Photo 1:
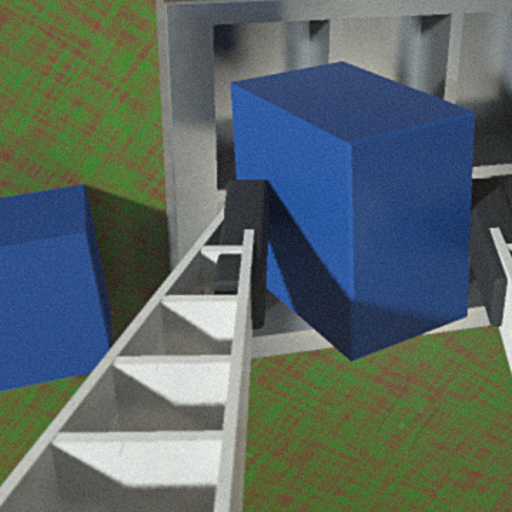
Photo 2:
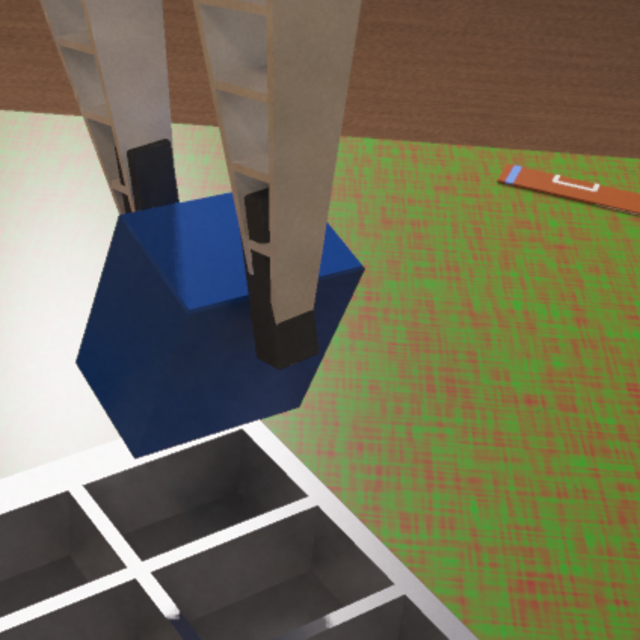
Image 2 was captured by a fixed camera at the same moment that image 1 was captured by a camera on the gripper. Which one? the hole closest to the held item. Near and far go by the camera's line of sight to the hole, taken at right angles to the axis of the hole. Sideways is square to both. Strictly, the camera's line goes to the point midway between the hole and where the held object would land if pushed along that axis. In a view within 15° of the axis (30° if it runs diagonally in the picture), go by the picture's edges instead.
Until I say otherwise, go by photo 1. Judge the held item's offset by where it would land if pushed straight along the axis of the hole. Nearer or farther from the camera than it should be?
farther
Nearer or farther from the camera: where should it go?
nearer
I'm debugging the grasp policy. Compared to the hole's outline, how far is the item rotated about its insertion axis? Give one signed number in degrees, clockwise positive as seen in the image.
-1.5°
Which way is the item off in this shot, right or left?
It's off to the left.
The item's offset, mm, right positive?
-3 mm
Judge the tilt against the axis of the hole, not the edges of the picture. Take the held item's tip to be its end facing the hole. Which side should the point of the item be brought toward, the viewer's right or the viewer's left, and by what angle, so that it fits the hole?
The viewer's right, 17.0°
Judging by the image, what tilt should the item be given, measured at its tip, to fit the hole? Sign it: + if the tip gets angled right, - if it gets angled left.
17.0°
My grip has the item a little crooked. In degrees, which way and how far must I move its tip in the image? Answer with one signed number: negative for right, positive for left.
-17.0°
